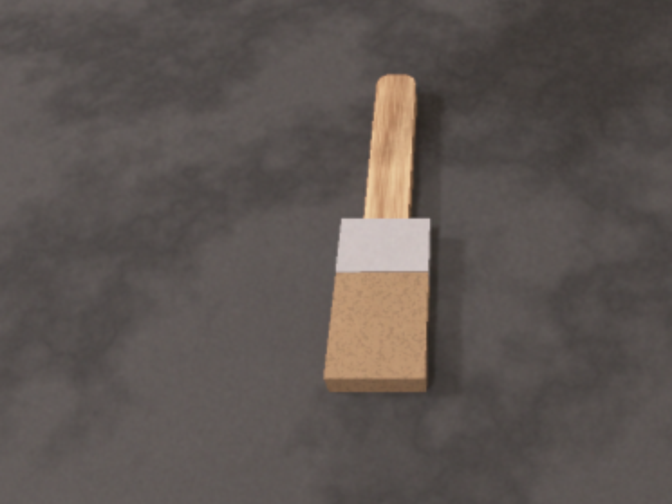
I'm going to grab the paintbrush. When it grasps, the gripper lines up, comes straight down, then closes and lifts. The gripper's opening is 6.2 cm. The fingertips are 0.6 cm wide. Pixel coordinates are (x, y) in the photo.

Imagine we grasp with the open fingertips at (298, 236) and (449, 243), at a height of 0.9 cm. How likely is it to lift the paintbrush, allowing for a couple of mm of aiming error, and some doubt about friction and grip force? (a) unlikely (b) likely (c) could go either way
b
